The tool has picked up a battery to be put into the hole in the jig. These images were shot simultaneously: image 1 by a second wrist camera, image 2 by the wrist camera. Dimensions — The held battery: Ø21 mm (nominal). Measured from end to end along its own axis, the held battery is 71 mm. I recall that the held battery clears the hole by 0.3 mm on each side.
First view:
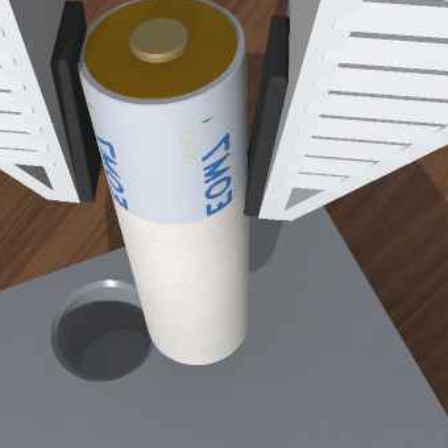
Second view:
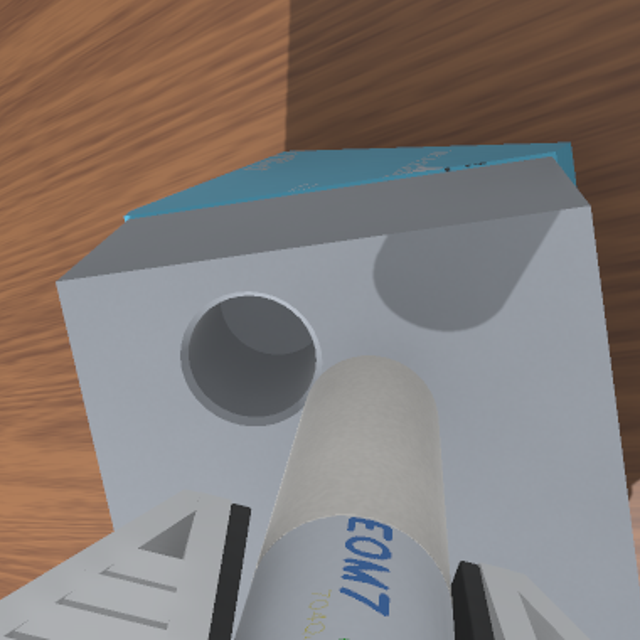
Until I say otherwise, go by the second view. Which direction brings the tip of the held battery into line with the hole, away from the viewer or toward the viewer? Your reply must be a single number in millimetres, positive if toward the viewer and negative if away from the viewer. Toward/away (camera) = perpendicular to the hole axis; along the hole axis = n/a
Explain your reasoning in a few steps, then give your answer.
The second view: tip at (370, 420), hole at (250, 360)
The first view: tip at (198, 318), hole at (104, 328)
Let g be the gap along the axis, d the offset away from the second view's camera, and s the offset to the right in the second view
s ≈ 20.9 mm
In the second view it looks 1.3 mm out along the axis: 0.45 g + 0.88 d - 0.14 s = 1.3
In the first view it looks -5.8 mm out along the axis: 0.43 g - 0.8 d - 0.41 s = -5.8
Solving: g = 7.9 mm, d = 0.8 mm
=> 0.8
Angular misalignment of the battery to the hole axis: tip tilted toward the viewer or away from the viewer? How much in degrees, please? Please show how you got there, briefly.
If it were straight, the battery would be seen about 28° from end-on
It's seen about 24° from end-on
Its tail end leans 28 - 24 = 4° toward the viewer, so its tip points away from the viewer
=> away, 4°
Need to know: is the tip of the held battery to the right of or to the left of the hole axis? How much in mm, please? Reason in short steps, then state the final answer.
Tip at (370, 420), hole at (250, 360)
Gap along the axis ≈ 8.0 mm
Pushed straight in, it lands at (372, 395)
Its miss has a component of 127.2 px to the right
Scale that way ≈ 6.08 px/mm
Offset = 127.2 / 6.08 = 20.9 mm
=> right, 20.9 mm
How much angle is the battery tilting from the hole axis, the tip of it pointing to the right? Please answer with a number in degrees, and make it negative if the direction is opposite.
1
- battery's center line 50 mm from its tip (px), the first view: (175, 154)
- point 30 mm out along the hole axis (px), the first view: (76, 263)
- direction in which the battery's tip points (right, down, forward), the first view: [0.10, 0.59, 0.80]
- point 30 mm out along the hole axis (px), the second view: (209, 458)
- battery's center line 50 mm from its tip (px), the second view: (347, 633)
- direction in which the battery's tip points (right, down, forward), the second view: [0.08, -0.10, 0.99]
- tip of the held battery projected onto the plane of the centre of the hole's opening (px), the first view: (200, 333)
